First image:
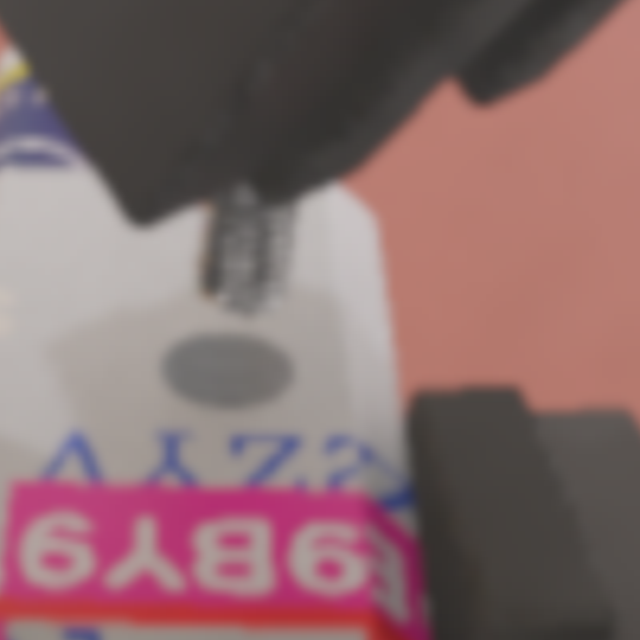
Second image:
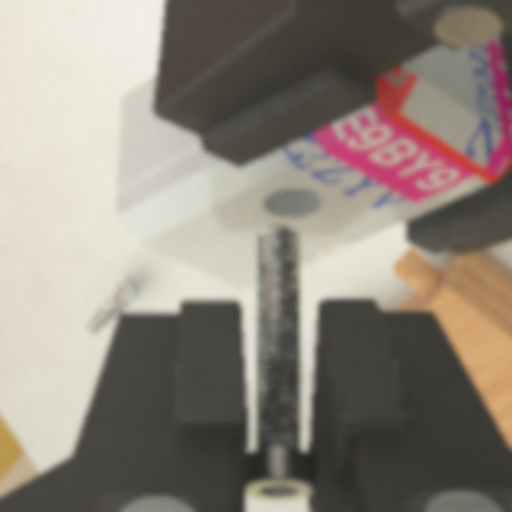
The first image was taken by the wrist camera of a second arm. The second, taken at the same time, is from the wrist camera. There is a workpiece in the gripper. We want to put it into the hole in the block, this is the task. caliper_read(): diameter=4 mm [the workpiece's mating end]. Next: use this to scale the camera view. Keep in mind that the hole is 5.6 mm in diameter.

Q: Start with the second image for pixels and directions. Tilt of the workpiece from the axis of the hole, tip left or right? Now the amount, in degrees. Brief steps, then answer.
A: Tip at (278, 235)
20 mm back along its center line: (278, 442)
If it were straight, that would be at (285, 446)
The difference has a component of 6.7 px left
At about 12.18 px/mm, that's 6.7 / 12.18 = 0.6 mm
Its rear end leans asin(0.6 / 20) = 2° that way, so its tip points right
Answer: right, 2°
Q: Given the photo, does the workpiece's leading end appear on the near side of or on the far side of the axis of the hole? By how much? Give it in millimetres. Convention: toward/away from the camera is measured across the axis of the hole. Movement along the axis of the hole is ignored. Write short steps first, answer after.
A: The second image: tip at (278, 235), hole at (292, 203)
The first image: tip at (240, 290), hole at (227, 369)
Let g be the gap along the axis, d the offset away from the second image's camera, and s the offset to the right in the second image
s ≈ -1.4 mm
In the second image it looks 2.8 mm out along the axis: 0.87 g + 0.49 d = 2.8
In the first image it looks 0.3 mm across the axis (right is positive): -0.79 d - 0.62 s = 0.3
Solving: g = 2.8 mm, d = 0.7 mm
Answer: far side, 0.7 mm
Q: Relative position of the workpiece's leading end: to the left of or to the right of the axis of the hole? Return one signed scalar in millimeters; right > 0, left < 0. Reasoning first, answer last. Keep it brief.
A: Tip at (278, 235), hole at (292, 203)
Gap along the axis ≈ 2.9 mm
Pushed straight in, it lands at (277, 207)
Its miss has a component of 15.4 px left
Scale that way ≈ 10.9 px/mm
Offset = 15.4 / 10.9 = 1.4 mm
Answer: -1.4
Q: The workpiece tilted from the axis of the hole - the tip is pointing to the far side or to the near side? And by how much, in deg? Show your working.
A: If it were straight, the workpiece would be seen about 62° from end-on
It's seen about 59° from end-on
Its rear end leans 62 - 59 = 3° to the near side, so its tip points to the far side
Answer: far side, 3°
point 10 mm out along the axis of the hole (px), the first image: (239, 155)
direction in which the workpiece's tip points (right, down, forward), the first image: [-0.05, 0.90, 0.44]
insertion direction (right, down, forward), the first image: [0.01, 0.91, 0.42]
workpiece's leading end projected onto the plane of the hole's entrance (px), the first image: (236, 348)
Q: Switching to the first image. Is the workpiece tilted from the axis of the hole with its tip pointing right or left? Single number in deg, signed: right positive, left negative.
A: -4
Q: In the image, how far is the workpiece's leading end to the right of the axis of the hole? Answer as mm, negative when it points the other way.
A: 0.3
